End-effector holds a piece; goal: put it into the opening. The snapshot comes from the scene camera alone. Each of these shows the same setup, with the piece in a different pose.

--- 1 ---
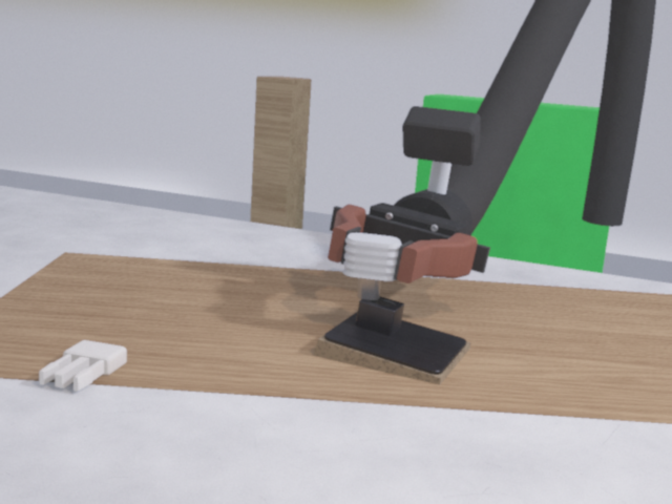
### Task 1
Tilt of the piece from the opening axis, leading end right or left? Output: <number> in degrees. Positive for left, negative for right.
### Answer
-4.0
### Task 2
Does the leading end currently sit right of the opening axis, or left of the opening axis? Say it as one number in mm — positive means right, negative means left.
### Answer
-9.3
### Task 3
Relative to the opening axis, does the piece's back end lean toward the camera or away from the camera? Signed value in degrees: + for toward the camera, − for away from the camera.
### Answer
4.0
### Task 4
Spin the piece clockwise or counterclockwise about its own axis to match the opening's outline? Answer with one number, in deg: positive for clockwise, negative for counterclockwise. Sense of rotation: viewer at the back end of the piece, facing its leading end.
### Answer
16.5
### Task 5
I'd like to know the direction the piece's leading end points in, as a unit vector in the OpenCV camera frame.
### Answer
[-0.07, 0.94, 0.34]

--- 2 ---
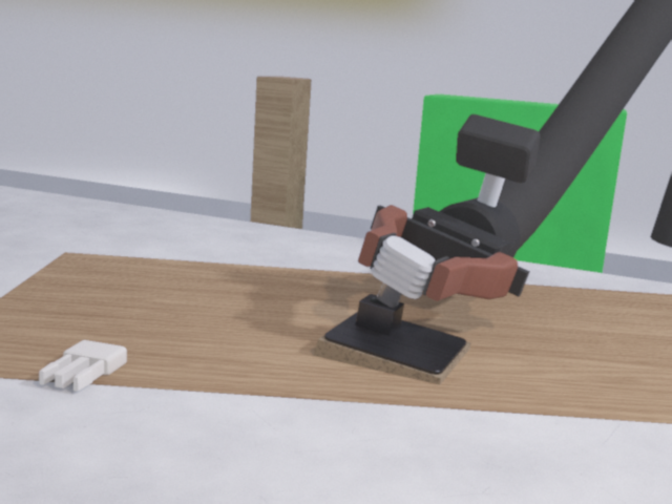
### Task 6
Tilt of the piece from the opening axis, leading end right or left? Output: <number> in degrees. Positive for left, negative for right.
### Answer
12.8
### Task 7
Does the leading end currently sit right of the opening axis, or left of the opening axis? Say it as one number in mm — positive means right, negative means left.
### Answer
2.9
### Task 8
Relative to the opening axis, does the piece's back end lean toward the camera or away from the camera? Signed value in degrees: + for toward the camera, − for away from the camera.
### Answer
16.1
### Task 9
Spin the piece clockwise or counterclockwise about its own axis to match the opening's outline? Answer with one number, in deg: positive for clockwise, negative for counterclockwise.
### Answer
0.3
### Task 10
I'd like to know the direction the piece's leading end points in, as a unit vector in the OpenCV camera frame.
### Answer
[-0.33, 0.78, 0.53]

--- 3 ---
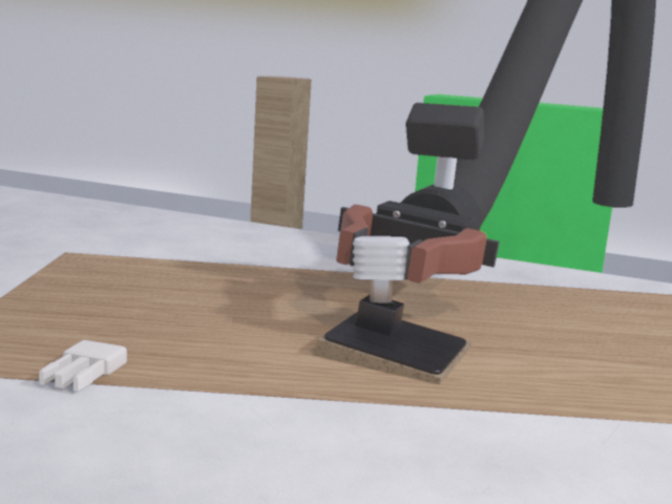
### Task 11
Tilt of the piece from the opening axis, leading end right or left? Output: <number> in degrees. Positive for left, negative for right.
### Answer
-9.7
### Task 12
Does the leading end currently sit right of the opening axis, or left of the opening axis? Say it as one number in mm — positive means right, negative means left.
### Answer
-1.0
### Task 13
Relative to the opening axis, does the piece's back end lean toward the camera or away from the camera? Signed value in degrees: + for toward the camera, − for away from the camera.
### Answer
-3.5
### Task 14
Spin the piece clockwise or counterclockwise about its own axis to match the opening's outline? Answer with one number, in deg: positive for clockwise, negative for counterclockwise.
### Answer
17.1
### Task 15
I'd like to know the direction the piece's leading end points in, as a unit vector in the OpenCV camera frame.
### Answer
[0.01, 0.98, 0.20]
